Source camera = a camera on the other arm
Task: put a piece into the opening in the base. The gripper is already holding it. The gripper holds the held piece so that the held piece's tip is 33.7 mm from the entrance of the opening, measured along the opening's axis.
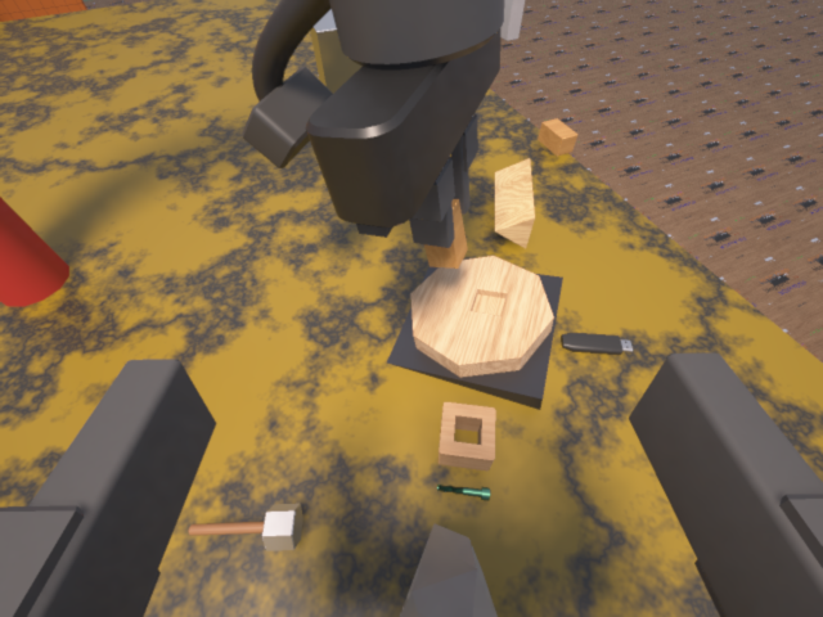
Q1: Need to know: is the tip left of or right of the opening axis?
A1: left
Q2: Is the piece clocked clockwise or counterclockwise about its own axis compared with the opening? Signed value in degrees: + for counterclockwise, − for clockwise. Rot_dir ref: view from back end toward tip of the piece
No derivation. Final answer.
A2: -2
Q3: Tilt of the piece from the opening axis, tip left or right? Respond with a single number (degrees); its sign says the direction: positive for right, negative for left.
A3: +6
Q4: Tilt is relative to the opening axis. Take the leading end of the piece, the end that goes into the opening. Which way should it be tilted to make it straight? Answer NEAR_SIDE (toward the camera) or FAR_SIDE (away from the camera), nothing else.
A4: FAR_SIDE
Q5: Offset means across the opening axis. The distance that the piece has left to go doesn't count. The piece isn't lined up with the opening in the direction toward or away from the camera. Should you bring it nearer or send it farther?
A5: Nearer
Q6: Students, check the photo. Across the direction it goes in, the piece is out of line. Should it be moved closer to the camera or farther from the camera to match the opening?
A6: Closer
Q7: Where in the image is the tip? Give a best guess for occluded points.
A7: [448, 258]
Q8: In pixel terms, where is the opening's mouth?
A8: [488, 301]
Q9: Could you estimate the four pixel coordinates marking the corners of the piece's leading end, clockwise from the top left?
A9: [440, 248], [467, 250], [458, 269], [429, 267]
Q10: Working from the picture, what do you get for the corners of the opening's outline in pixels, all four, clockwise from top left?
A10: [477, 288], [506, 292], [500, 315], [470, 309]
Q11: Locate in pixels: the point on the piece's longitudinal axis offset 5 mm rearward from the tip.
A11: [447, 251]
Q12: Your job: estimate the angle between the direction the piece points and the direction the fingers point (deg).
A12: 9 degrees
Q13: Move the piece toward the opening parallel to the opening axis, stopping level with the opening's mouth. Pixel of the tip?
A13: [453, 296]
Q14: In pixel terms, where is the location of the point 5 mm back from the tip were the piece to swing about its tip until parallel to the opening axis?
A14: [448, 252]
